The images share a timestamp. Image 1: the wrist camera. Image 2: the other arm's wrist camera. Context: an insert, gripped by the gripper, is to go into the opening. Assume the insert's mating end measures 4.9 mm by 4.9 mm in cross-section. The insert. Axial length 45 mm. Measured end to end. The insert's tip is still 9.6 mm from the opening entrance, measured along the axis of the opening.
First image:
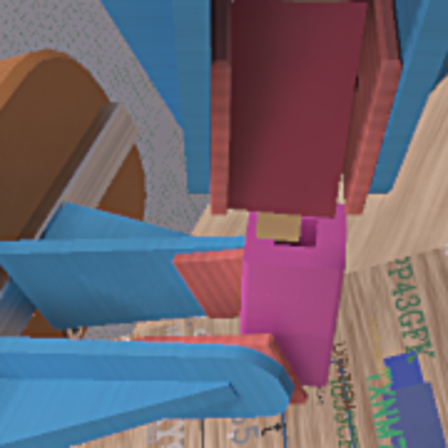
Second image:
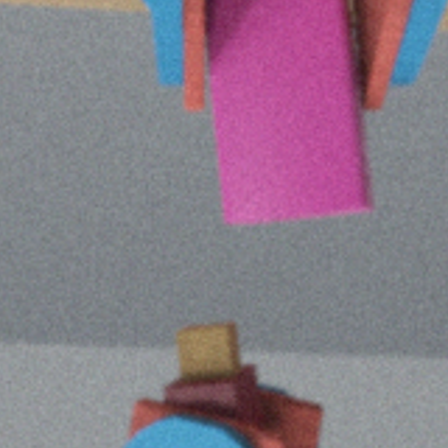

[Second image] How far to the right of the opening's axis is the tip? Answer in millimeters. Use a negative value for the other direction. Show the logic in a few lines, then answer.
Tip at [206, 326], opening at [303, 216]
Gap along the axis ≈ 9.6 mm
Pushed straight in, it lands at [196, 227]
Its miss has a component of 107.6 px to the left
Scale that way ≈ 10.31 px/mm
Offset = 107.6 / 10.31 = 10.4 mm
So: -10.4

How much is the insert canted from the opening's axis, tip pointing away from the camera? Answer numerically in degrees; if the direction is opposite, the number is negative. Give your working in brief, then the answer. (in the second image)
If it were straight, the insert would be seen about 94° from end-on
It's seen about 95° from end-on
Its back end leans 95 - 94 = 1° further from the camera, so its tip points nearer to the camera
So: -1

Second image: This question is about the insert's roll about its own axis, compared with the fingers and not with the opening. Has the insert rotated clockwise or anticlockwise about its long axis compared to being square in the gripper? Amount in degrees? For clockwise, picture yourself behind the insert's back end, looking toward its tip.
Clockwise, 7 degrees
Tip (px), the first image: [278, 226]
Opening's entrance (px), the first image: [296, 232]
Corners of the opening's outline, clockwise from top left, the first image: [276, 216], [318, 219], [316, 247], [273, 244]
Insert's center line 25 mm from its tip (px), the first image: [296, 31]
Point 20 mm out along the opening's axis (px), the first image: [308, 102]
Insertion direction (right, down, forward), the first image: [0.01, 0.68, 0.73]
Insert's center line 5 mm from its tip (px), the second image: [212, 378]
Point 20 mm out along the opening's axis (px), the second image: [326, 424]
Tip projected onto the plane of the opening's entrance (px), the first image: [274, 284]

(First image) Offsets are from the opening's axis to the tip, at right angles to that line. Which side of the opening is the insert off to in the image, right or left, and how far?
Left, 2.3 mm

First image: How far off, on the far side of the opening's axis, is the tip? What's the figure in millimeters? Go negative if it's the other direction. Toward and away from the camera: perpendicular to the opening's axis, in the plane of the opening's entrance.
-10.2

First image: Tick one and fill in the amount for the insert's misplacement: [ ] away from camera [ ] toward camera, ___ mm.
Toward camera, 10.2 mm
